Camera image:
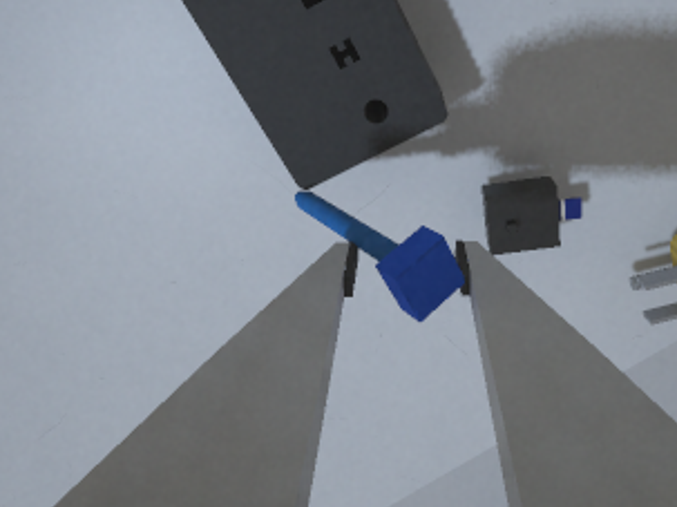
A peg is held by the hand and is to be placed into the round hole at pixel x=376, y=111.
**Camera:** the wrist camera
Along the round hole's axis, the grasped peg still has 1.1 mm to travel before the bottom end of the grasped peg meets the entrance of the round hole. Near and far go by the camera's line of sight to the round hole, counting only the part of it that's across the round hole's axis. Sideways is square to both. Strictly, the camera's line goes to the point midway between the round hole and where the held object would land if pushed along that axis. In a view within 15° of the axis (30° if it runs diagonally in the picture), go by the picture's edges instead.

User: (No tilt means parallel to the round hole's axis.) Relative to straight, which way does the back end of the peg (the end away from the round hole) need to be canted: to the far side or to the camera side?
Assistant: Far side
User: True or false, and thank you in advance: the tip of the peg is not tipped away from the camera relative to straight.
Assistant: False
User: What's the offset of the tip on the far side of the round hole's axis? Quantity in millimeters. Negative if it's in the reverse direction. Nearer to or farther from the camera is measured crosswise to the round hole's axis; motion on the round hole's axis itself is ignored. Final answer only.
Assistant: 29
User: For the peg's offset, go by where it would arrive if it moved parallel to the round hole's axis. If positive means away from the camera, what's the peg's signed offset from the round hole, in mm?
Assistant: +29 mm
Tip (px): (300, 197)
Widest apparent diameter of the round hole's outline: 24 px
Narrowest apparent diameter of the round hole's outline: 23 px
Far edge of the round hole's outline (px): (372, 122)
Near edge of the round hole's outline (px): (380, 100)
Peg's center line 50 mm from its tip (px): (401, 260)
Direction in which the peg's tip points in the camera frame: [-0.57, -0.30, 0.76]
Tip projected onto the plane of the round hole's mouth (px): (301, 195)
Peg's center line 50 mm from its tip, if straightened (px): (261, 287)
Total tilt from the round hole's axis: 33°
